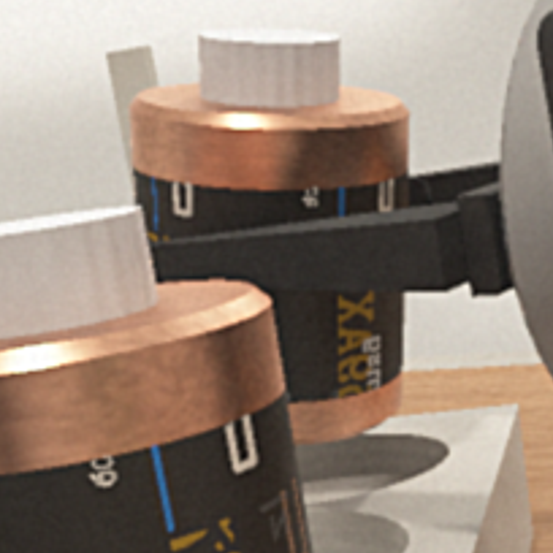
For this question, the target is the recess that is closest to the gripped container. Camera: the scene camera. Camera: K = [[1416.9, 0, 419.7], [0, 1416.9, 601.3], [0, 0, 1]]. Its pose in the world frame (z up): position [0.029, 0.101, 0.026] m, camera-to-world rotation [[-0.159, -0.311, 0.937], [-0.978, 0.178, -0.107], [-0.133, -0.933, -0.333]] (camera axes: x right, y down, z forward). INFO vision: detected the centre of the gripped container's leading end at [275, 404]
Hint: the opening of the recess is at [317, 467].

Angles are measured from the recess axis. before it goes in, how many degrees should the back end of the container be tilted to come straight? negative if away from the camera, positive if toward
-8°

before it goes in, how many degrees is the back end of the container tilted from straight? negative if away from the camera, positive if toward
+8°

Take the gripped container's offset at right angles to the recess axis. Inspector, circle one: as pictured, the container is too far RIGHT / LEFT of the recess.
Left

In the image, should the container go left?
No

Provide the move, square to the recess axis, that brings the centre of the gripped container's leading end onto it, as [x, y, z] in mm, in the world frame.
[-3.4, -7.1, 0.0]

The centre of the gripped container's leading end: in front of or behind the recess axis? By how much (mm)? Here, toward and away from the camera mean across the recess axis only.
Hard to tell from this view: probably between 5.0 mm in front and 7.0 mm behind. I'd look again from closer, or from another side.

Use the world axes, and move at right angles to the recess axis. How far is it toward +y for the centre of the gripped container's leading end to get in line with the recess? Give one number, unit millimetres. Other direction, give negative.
-7.1

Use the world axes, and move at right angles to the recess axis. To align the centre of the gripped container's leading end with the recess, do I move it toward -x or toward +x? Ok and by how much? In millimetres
Can't tell exactly from this view: somewhere between 9.0 mm -x and 2.0 mm +x. I'd look again from closer, or from another side.

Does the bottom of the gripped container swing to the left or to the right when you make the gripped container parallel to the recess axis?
Right

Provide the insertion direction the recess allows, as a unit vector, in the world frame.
[0.00, 0.00, -1.00]

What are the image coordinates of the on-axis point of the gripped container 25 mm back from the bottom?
[273, 296]

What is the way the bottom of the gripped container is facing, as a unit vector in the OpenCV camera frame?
[-0.03, 0.89, 0.45]

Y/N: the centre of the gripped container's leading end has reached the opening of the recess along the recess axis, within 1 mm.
No

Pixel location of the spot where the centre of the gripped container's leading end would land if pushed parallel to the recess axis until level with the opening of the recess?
[286, 469]

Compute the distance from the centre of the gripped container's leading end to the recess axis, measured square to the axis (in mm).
7.9 mm
